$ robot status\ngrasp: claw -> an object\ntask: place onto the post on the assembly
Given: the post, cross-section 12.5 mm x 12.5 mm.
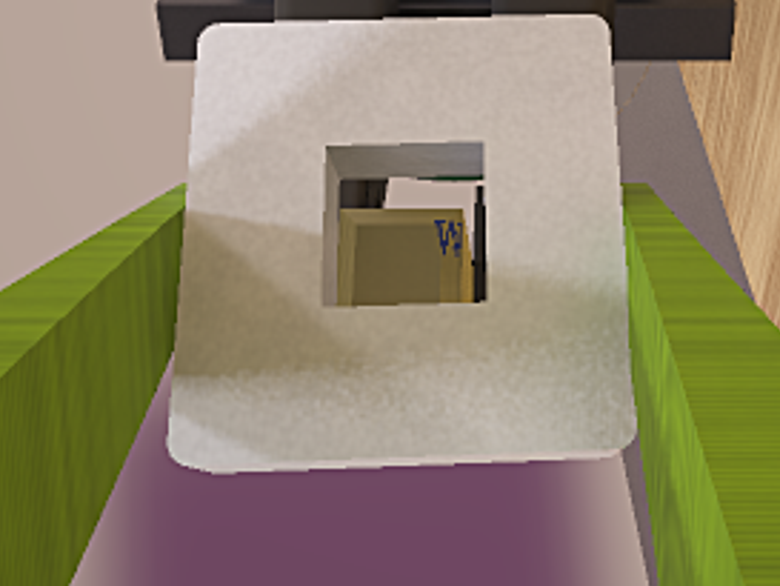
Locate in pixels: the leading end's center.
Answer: [412, 249]
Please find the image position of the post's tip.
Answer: [397, 267]
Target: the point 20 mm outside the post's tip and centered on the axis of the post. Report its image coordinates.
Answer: [375, 220]
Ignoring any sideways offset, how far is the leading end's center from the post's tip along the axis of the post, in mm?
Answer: Unclear from nearly end-on: about 0 to 5 mm. A side view would settle it.
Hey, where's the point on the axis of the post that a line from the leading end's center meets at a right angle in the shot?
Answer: [395, 263]
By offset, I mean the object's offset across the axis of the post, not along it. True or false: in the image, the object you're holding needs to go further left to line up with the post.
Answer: True
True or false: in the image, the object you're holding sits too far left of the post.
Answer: False
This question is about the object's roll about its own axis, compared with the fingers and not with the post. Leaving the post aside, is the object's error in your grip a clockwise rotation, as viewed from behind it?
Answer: No
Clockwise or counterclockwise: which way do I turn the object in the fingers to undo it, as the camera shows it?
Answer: clockwise
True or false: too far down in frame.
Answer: False
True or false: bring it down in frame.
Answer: True
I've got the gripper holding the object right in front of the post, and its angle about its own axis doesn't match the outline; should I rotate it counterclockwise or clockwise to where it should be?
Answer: Rotate it 2° clockwise.
